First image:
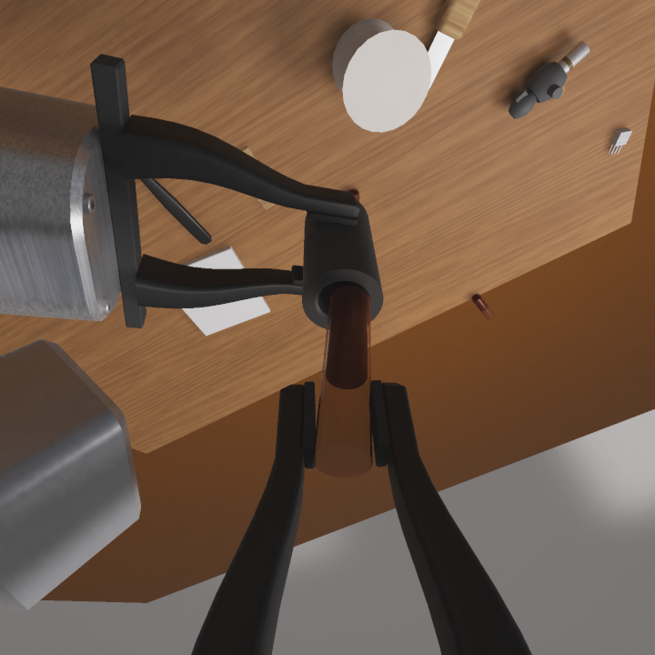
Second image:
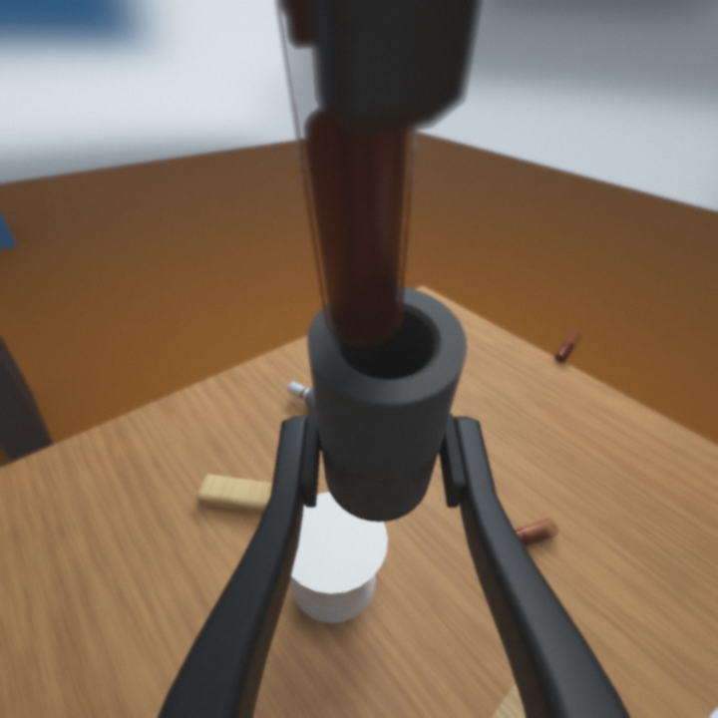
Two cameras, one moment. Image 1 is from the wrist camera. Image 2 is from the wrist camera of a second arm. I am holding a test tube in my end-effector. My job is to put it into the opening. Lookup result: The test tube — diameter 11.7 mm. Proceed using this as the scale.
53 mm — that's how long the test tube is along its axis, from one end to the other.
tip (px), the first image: [350, 300]
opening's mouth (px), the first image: [342, 302]
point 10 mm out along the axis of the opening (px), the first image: [344, 325]
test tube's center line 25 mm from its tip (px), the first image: [347, 361]
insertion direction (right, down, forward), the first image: [-0.02, -0.69, 0.72]
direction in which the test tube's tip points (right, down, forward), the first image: [0.07, -0.65, 0.76]
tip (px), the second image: [363, 318]
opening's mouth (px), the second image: [386, 337]
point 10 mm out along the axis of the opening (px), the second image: [390, 288]
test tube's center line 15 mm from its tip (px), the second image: [360, 242]
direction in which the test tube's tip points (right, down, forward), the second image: [0.03, 0.55, 0.83]
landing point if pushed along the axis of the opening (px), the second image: [363, 332]
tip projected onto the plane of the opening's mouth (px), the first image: [349, 293]
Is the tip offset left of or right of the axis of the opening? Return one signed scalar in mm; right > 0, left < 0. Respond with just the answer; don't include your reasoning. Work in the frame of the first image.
+2
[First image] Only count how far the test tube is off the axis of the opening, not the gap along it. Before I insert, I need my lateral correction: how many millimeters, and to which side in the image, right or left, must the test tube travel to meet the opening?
2 mm, left
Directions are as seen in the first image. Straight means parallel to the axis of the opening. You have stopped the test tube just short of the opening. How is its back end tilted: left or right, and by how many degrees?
Left, 5°
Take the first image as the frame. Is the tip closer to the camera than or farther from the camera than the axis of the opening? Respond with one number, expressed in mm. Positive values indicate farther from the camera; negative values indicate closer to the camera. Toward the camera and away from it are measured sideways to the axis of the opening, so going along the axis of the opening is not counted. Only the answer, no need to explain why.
-3
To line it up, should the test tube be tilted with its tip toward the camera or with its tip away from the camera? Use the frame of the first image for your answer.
Tilt it 4° with its tip toward the camera.
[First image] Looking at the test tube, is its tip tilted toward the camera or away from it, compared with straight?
away
